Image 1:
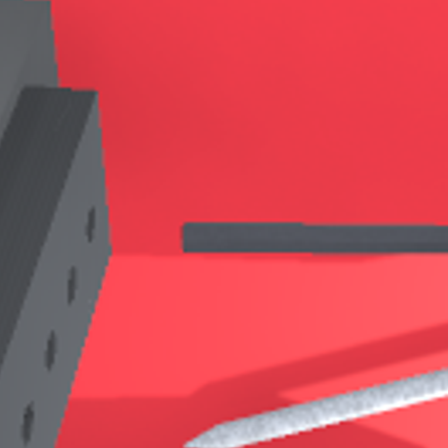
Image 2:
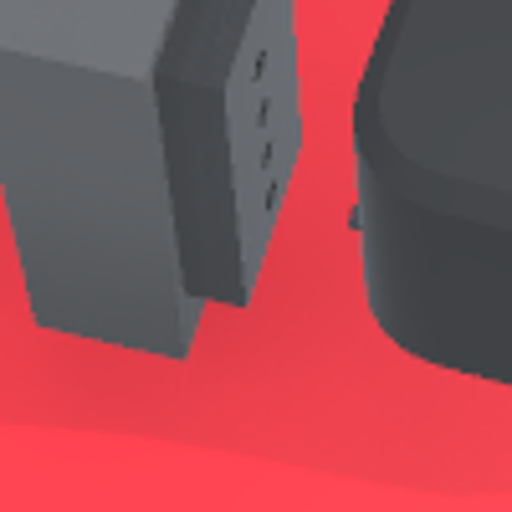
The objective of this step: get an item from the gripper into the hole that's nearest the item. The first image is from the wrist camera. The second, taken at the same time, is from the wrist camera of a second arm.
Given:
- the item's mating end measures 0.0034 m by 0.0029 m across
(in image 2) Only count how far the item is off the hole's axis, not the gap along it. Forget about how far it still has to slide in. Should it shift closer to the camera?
No

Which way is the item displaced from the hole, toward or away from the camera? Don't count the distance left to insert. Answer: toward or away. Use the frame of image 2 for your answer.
toward

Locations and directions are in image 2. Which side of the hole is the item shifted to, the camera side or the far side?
The camera side, 0.7 mm.
